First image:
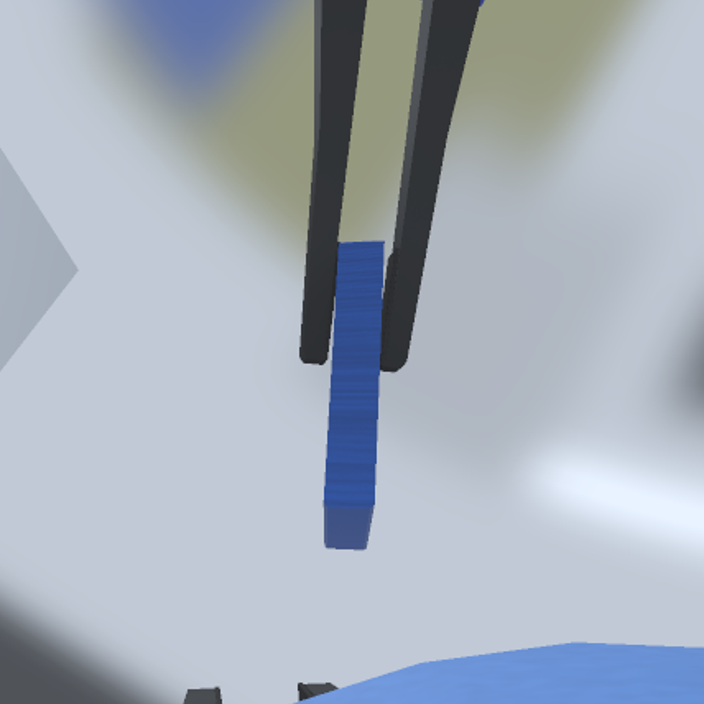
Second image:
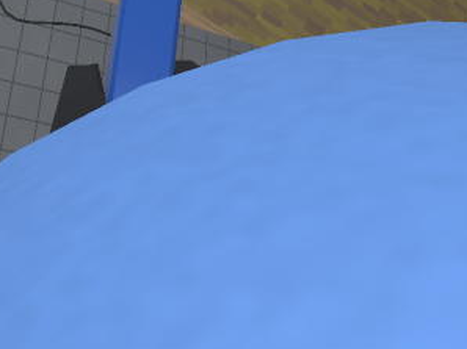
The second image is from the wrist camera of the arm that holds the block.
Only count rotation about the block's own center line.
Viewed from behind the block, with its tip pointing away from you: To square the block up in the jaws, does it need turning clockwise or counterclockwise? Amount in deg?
12° counterclockwise
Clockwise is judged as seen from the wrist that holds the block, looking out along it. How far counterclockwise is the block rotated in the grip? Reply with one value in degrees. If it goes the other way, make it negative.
-12
